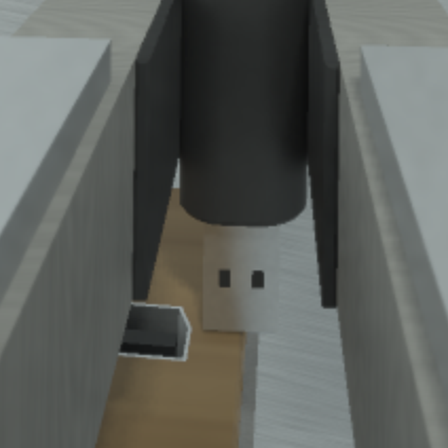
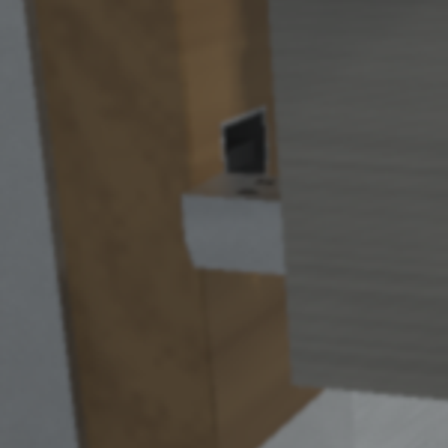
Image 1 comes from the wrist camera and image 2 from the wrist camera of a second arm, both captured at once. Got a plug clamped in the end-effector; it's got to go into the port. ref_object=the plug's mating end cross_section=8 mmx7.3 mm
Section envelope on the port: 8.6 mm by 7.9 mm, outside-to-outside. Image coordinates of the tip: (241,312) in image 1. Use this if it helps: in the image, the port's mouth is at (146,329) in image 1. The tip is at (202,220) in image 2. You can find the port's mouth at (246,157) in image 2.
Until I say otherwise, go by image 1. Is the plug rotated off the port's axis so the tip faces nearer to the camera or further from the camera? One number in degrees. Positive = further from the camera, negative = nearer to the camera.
-1.1
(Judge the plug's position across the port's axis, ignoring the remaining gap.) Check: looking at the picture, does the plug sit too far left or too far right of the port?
Too far right
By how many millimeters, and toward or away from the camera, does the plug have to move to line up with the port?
3.1 mm toward the camera.
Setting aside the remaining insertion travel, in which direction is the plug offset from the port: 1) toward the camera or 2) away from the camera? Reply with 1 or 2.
2
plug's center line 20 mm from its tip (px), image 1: (243,128)
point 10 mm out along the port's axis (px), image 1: (150,235)
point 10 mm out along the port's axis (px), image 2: (339,163)
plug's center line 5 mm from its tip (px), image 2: (252,224)
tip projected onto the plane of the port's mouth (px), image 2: (199,220)
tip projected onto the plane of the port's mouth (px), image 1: (241,315)
